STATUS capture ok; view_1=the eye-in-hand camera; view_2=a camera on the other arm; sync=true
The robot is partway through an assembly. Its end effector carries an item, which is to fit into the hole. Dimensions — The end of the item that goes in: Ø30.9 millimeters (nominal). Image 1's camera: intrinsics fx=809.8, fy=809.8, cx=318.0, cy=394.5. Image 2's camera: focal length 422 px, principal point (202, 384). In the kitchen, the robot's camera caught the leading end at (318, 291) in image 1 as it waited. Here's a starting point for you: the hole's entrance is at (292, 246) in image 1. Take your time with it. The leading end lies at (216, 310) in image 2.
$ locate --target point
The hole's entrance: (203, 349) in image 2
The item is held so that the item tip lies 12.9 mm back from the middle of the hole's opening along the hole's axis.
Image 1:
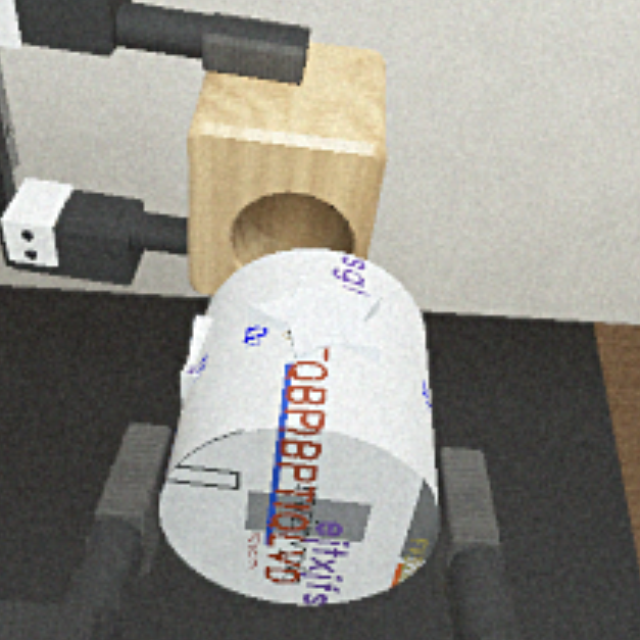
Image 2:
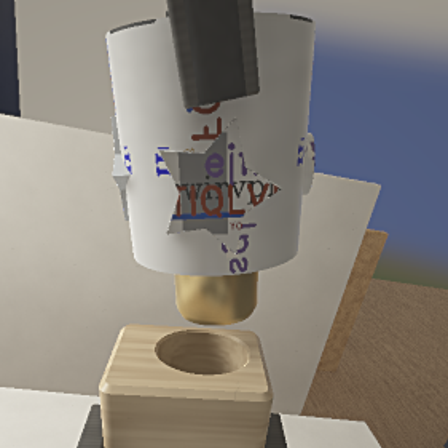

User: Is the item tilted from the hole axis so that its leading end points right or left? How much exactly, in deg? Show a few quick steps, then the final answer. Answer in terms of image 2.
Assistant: Leading end at (216, 310)
50 mm back along its center line: (213, 165)
If it were straight, that would be at (228, 165)
The difference has a component of 15.5 px left
At about 3.08 px/mm, that's 15.5 / 3.08 = 5.0 mm
Its rear end leans asin(5.0 / 50) = 6° that way, so its leading end points right
=> 6 degrees right

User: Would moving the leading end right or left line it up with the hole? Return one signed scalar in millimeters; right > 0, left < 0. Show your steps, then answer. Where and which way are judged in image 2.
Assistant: Leading end at (216, 310), hole at (203, 349)
Gap along the axis ≈ 12.9 mm
Pushed straight in, it lands at (214, 340)
Its miss has a component of 10.4 px right
Scale that way ≈ 2.53 px/mm
Offset = 10.4 / 2.53 = 4.1 mm
=> -4.1

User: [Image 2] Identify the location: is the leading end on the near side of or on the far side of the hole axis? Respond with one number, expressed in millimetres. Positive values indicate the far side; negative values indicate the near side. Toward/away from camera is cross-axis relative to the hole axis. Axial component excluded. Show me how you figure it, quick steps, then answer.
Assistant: Image 2: leading end at (216, 310), hole at (203, 349)
Image 1: leading end at (318, 291), hole at (292, 246)
Let g be the gap along the axis, d the offset away from image 2's camera, and s the offset to the right in image 2
s ≈ 4.1 mm
In image 2 it looks 15.5 mm out along the axis: 0.89 g + 0.46 d - 0.01 s = 15.5
In image 1 it looks 8.7 mm across the axis (right is positive): 1.0 d - 0.04 s = 8.7
Solving: g = 12.9 mm, d = 8.9 mm
=> 8.9
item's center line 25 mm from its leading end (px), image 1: (313, 347)
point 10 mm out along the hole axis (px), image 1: (289, 269)
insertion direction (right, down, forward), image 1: [0.05, -0.75, 0.66]
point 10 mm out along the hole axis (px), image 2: (204, 326)
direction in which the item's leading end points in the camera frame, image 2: [0.04, 0.84, 0.54]
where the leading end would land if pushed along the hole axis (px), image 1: (320, 262)
